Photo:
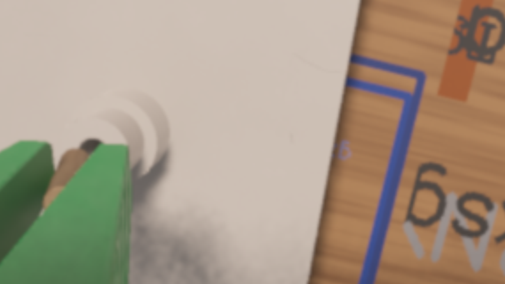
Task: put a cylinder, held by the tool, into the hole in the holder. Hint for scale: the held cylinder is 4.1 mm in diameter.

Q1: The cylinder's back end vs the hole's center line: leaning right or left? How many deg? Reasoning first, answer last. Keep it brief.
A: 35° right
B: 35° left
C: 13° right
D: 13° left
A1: Tip at x=75, y=162
10 mm back along its center line: x=71, y=176
If it were straight, that would be at x=52, y=178
The difference has a component of 18.7 px right
At about 8.1 px/mm, that's 18.7 / 8.1 = 2.3 mm
Its back end leans asin(2.3 / 10) = 13° that way, so its tip points left
=> C
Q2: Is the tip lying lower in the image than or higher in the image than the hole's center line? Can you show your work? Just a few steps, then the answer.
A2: Tip at x=75, y=162, hole at x=93, y=153
Gap along the axis ≈ 15.6 mm
Pushed straight in, it lands at x=105, y=142
Its miss has a component of 10.3 px toward the top of the picture
Scale that way ≈ 6.59 px/mm
Offset = 10.3 / 6.59 = 1.6 mm
=> Higher
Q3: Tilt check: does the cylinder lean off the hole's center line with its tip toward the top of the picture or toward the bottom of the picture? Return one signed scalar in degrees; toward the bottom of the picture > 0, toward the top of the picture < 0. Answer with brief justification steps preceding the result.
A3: Tip at x=75, y=162
10 mm back along its center line: x=71, y=176
If it were straight, that would be at x=52, y=178
The difference has a component of 1.3 px toward the top of the picture
At about 7.9 px/mm, that's 1.3 / 7.9 = 0.2 mm
Its back end leans asin(0.2 / 10) = 1° that way, so its tip points toward the bottom of the picture
=> 1
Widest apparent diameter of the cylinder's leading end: 32 px
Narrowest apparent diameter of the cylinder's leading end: 29 px
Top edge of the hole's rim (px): x=92, y=138
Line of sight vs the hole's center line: 19°
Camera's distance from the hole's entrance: 15.2 cm
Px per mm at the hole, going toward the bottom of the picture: 6.6
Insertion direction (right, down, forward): [-0.03, -0.25, 0.97]
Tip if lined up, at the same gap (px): x=61, y=174
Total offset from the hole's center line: 2.5 mm
